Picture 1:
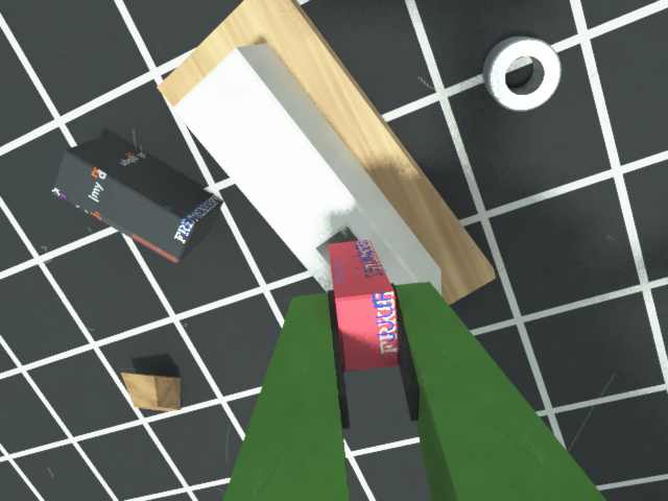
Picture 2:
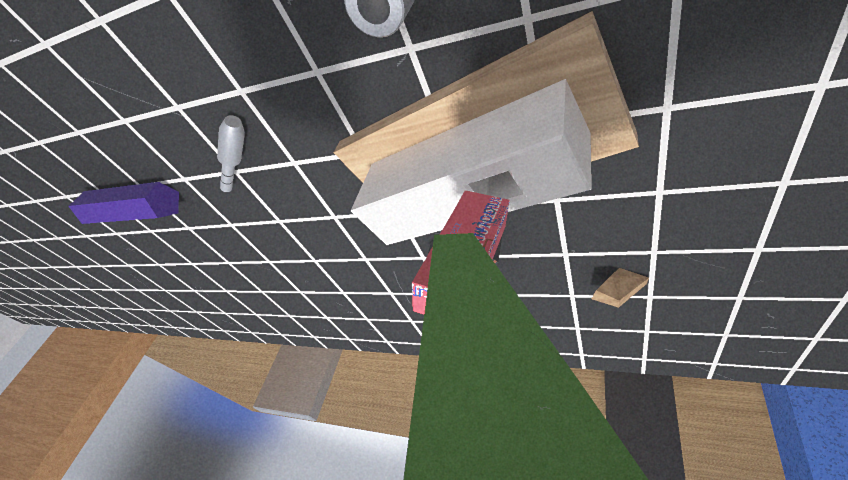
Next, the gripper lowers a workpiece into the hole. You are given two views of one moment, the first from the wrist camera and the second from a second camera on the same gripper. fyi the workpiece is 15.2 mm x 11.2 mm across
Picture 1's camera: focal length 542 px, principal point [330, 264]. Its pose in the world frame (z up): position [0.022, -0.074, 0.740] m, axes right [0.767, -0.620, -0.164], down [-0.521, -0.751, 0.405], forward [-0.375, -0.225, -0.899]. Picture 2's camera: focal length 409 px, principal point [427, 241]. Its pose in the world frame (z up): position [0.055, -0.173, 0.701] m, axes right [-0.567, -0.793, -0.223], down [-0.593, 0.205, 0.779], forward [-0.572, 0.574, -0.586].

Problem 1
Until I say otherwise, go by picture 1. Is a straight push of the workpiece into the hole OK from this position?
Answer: No. Tilt the workpiece's rear end 8° left and 12° away from the camera, pivoting on its tip. Turn it 32° counterclockwise, as seen from its rear end. Shift the workpiece 1.9 mm left and 3.0 mm away from the camera. Then push it straight in.
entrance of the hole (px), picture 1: [347, 259]
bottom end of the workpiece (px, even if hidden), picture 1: [351, 268]
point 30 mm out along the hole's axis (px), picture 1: [330, 308]
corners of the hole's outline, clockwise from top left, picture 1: [314, 249], [346, 227], [380, 269], [348, 290]
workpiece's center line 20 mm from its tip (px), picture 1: [357, 290]
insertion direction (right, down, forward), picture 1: [0.16, -0.41, 0.90]
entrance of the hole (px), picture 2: [495, 191]
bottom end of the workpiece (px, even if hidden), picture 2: [485, 207]
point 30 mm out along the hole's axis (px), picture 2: [483, 258]
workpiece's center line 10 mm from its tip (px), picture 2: [477, 224]
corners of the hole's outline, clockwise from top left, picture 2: [467, 186], [507, 173], [523, 196], [483, 207]
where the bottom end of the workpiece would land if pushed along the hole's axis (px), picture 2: [490, 184]
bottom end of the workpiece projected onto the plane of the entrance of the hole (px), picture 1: [356, 252]

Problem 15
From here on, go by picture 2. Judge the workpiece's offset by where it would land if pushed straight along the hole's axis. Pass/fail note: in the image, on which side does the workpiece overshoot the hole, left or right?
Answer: Left

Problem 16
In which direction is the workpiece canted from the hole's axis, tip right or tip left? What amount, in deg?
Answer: 9° right

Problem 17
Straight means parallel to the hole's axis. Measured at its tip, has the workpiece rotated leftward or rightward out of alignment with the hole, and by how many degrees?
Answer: Rightward, 9°
